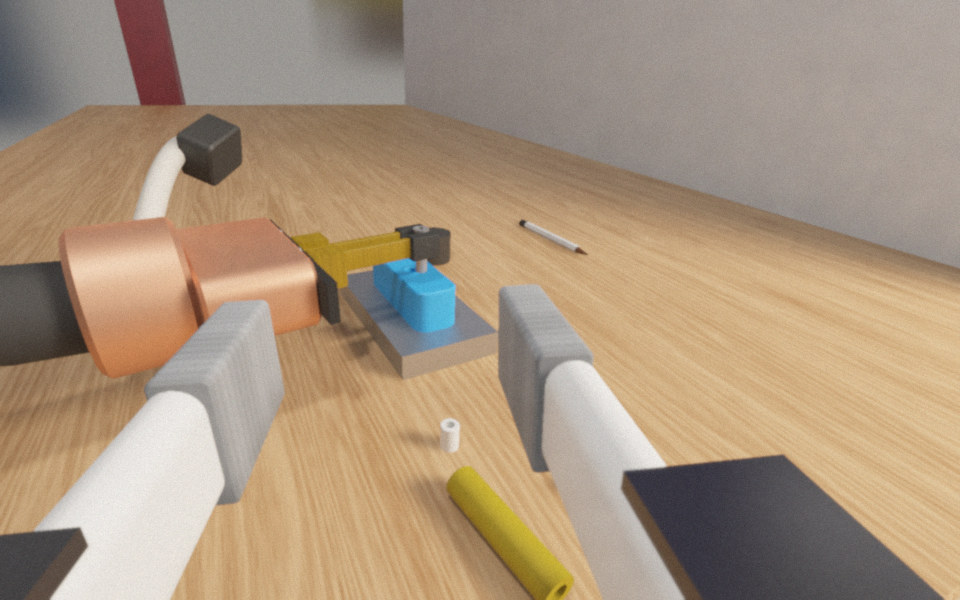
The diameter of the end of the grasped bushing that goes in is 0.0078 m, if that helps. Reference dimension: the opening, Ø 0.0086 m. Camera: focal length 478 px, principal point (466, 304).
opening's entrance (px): (411, 269)
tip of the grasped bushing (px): (421, 270)
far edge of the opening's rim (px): (411, 267)
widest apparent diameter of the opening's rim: 12 px
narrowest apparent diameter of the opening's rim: 5 px
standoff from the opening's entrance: 6 mm
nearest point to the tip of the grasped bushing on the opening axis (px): (410, 261)
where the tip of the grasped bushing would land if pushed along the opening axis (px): (421, 279)
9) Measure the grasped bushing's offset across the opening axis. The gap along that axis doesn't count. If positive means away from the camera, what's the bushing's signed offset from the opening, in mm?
-17 mm
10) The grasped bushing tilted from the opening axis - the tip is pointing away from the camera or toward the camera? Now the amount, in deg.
0°
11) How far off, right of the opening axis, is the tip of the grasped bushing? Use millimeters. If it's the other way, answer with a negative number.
7
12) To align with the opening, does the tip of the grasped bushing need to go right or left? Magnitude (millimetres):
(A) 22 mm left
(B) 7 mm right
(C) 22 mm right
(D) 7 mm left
D
